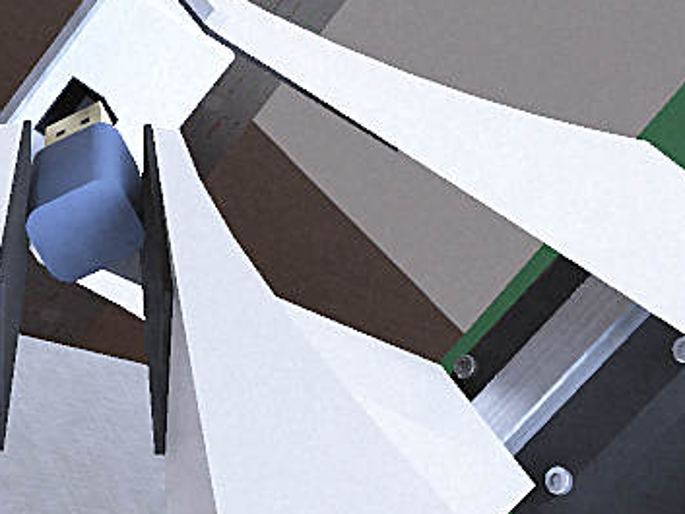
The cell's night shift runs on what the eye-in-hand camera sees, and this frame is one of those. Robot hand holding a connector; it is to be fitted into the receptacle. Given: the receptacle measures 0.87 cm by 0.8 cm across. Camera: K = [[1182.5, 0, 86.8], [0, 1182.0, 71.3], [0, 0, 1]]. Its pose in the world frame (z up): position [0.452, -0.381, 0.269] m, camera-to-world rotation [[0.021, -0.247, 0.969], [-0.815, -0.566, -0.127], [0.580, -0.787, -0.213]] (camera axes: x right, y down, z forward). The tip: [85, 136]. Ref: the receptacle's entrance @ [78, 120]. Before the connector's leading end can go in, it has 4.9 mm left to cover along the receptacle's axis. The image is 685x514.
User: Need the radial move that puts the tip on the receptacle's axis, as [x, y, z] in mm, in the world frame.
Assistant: [0.0, 1.3, -0.1]
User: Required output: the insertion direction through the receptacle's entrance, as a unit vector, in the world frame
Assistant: [1.00, 0.00, 0.03]
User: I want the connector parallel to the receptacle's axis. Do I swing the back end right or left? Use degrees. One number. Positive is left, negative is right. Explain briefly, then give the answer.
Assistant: Tip at [85, 136]
30 mm back along its center line: [85, 227]
If it were straight, that would be at [75, 225]
The difference has a component of 10.3 px right
At about 9.25 px/mm, that's 10.3 / 9.25 = 1.1 mm
Its back end leans asin(1.1 / 30) = 2° that way, so its tip points left
Answer: +2
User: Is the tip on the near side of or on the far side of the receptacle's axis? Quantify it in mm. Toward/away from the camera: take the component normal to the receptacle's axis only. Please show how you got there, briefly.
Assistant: Tip at [85, 136], receptacle at [78, 120]
Gap along the axis ≈ 4.9 mm
Pushed straight in, it lands at [87, 125]
Its miss has a component of 3.9 px to the far side
Scale that way ≈ 6.97 px/mm
Offset = 3.9 / 6.97 = 0.6 mm
Answer: 0.6 mm to the far side
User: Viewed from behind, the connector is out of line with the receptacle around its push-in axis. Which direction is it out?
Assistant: Clockwise
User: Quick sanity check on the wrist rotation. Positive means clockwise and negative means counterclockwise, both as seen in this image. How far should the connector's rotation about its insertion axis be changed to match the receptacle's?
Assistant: -27°
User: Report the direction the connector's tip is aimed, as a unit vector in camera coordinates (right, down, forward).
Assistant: [0.00, -0.27, 0.96]
